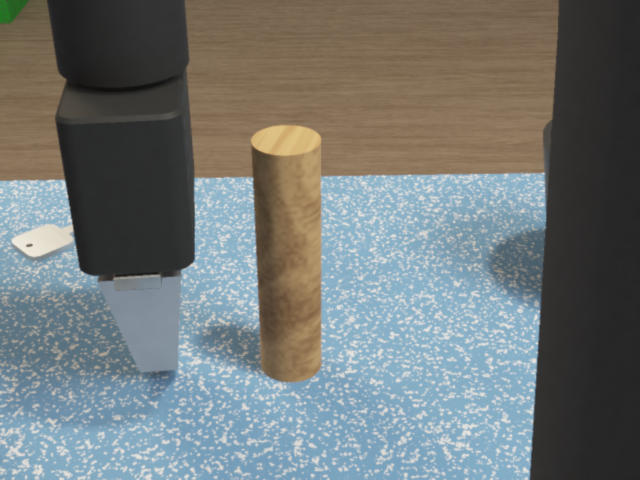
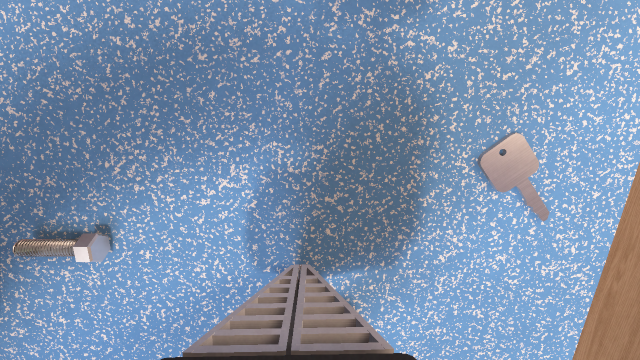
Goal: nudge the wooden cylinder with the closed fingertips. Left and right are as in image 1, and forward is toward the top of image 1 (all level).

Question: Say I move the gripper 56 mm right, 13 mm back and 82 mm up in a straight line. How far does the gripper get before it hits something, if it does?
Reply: About 58 mm
